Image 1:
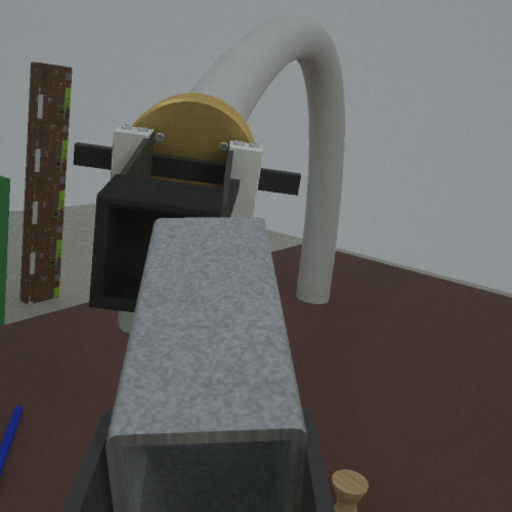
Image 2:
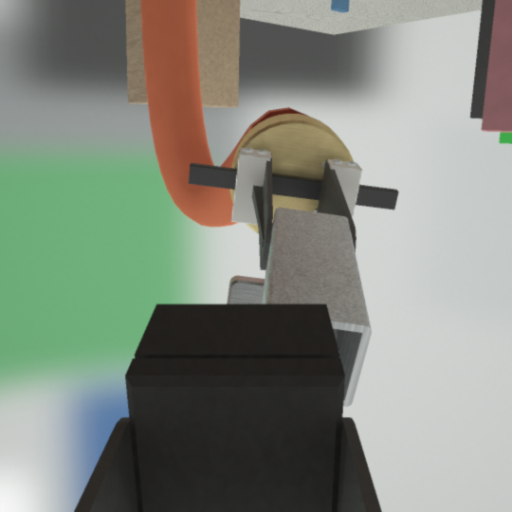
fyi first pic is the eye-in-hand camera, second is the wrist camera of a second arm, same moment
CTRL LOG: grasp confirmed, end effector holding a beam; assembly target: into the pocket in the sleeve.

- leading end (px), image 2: (309, 361)
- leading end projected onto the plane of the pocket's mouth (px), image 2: (316, 410)
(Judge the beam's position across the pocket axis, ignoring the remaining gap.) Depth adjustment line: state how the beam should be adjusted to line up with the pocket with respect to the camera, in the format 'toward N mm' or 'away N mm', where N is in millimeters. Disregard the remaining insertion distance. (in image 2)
toward 11 mm
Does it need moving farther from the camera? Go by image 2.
No.
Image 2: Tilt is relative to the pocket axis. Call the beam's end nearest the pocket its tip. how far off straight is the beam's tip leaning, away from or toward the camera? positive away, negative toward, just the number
+7°
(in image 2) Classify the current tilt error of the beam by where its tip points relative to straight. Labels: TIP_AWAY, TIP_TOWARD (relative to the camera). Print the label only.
TIP_AWAY
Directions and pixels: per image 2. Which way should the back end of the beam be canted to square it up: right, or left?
It should be canted left.
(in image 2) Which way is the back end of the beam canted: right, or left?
It's canted right.
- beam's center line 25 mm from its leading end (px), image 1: (210, 321)
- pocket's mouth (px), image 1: (153, 260)
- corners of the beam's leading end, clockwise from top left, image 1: (153, 218), (265, 217), (262, 309), (158, 311)
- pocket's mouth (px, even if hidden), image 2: (242, 376)
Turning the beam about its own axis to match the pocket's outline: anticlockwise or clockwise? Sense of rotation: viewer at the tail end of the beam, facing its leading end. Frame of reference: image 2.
clockwise
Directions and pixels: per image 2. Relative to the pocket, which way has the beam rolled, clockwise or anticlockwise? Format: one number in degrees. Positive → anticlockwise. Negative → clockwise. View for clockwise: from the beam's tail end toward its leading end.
8
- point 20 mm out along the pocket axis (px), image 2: (245, 333)
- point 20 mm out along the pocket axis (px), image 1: (142, 288)
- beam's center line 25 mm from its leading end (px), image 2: (308, 310)
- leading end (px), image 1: (210, 265)
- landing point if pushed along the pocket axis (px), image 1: (213, 239)
